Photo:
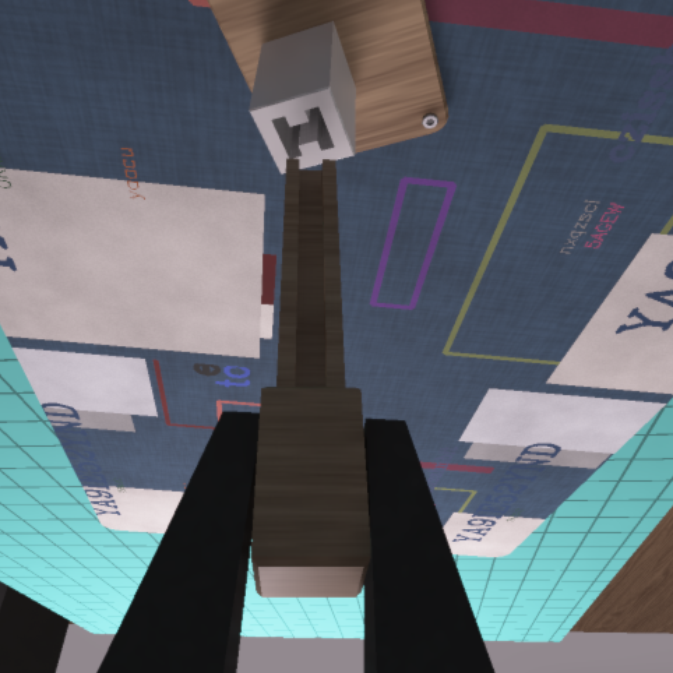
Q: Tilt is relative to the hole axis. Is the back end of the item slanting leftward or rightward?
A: It slants rightward.
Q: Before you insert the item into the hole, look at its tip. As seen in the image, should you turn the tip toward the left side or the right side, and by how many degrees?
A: The right side, 2.8 degrees
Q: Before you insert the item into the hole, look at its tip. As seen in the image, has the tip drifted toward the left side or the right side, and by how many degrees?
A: The left side, 2.8 degrees
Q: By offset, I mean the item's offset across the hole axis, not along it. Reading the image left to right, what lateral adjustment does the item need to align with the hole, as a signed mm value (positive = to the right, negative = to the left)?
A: -3 mm
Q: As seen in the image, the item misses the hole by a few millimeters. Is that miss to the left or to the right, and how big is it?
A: To the right, 3 mm
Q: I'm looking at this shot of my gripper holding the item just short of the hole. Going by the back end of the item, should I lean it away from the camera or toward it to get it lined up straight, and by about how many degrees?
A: Away from the camera, 1.5°
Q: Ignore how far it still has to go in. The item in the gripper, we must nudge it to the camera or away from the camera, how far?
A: To the camera, 7 mm.
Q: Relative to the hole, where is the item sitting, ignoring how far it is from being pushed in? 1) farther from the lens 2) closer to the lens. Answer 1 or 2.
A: 1
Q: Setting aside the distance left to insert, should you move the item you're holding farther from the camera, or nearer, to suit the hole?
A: Nearer
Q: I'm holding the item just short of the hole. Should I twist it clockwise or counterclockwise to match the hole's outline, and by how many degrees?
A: Counterclockwise, 21.2 degrees.
